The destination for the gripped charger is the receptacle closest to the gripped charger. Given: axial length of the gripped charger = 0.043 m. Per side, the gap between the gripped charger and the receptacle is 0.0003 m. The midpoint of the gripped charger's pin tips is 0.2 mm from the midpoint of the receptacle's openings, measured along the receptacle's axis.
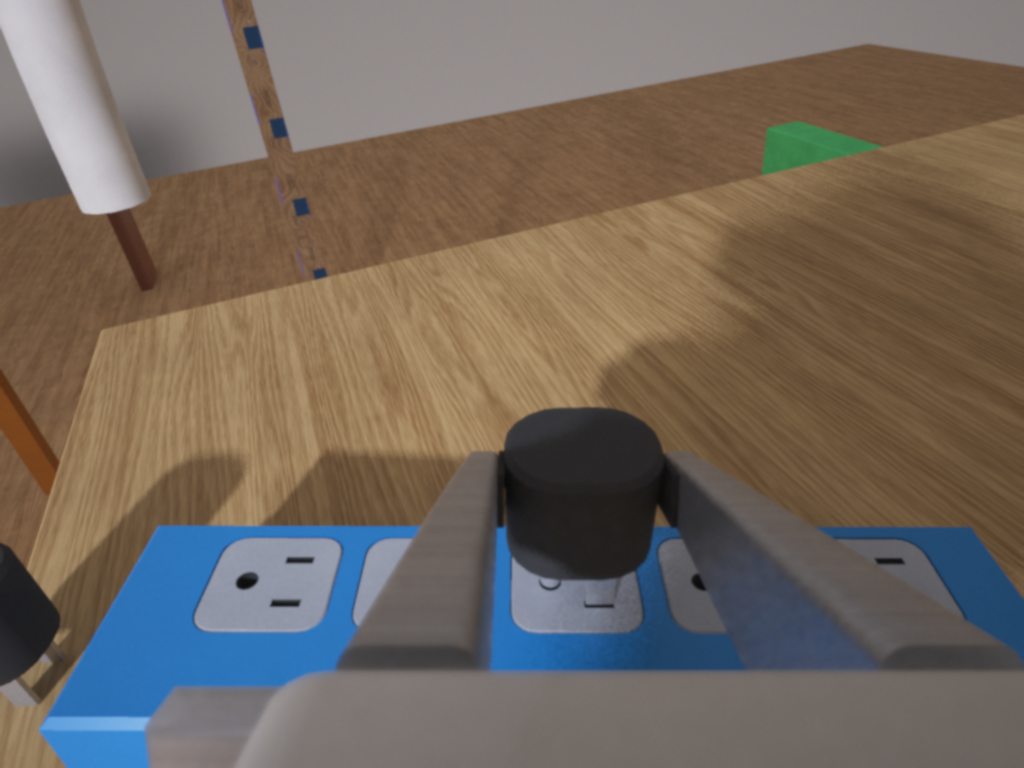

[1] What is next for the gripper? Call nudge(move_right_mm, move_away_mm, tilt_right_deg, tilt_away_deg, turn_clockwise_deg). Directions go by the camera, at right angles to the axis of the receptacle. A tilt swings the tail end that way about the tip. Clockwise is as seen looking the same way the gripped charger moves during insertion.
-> nudge(0.0, -0.2, 0, 1, 0)
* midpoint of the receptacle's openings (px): (574, 581)
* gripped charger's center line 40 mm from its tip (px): (582, 453)
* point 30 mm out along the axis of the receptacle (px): (581, 489)
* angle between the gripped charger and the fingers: 66°
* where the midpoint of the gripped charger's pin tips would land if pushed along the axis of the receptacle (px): (574, 580)
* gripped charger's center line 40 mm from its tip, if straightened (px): (584, 452)
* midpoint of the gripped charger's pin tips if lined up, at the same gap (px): (574, 581)
